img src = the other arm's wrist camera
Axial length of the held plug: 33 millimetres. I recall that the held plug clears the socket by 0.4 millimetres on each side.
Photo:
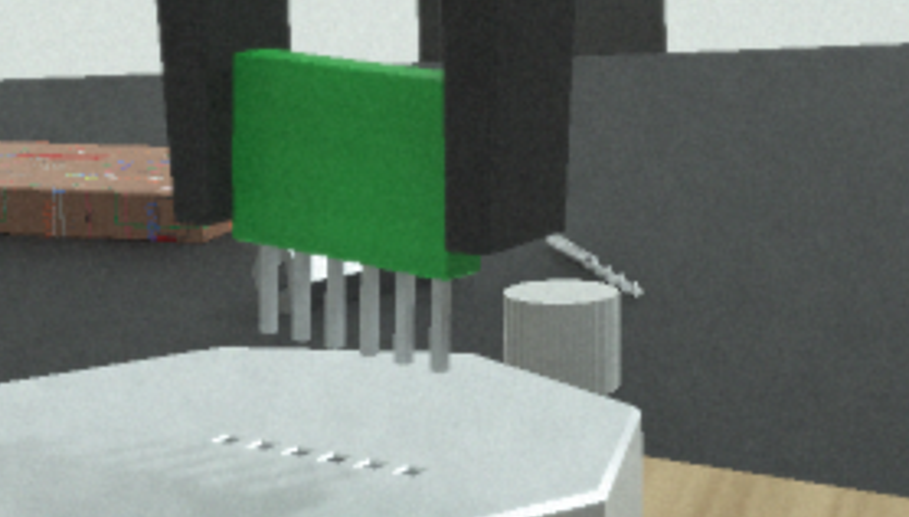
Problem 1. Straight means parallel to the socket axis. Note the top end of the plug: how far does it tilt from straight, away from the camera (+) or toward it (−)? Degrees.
-1.8°

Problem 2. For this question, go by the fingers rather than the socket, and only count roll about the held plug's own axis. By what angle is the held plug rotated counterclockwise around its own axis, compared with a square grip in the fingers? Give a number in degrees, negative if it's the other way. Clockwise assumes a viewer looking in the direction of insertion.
-4.1

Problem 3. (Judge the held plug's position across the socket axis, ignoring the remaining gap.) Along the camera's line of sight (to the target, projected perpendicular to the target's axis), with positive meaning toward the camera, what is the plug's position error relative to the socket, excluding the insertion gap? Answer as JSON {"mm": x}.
{"mm": -6.2}

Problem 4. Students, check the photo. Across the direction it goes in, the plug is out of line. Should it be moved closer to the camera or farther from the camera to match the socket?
Closer

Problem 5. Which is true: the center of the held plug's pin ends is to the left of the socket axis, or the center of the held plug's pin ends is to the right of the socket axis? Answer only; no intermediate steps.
Right

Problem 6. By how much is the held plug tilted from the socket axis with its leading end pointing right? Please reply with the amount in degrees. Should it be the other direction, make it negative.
-2.1
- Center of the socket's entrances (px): (317, 454)
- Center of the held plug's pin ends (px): (351, 351)
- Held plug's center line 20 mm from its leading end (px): (354, 179)
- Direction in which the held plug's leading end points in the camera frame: [-0.02, 0.98, 0.18]
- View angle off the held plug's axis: 74.7°
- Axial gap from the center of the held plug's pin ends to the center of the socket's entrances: 10.3 mm
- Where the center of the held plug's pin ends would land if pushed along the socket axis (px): (354, 438)
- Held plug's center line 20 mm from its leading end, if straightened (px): (347, 178)
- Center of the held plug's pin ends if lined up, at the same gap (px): (314, 365)
